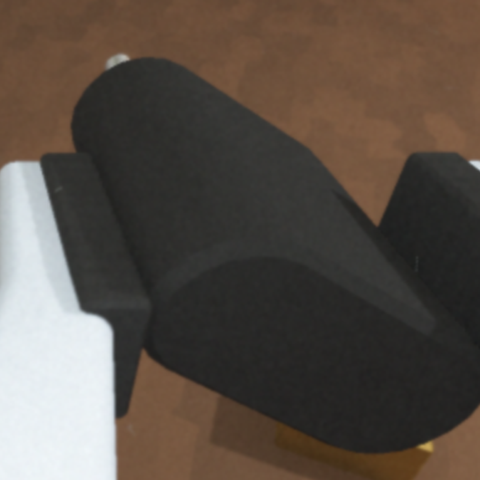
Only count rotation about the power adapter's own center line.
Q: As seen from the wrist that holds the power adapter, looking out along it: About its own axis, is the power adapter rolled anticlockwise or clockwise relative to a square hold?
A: Clockwise
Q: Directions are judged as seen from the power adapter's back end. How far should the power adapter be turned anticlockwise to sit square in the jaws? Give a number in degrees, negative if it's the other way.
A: 31
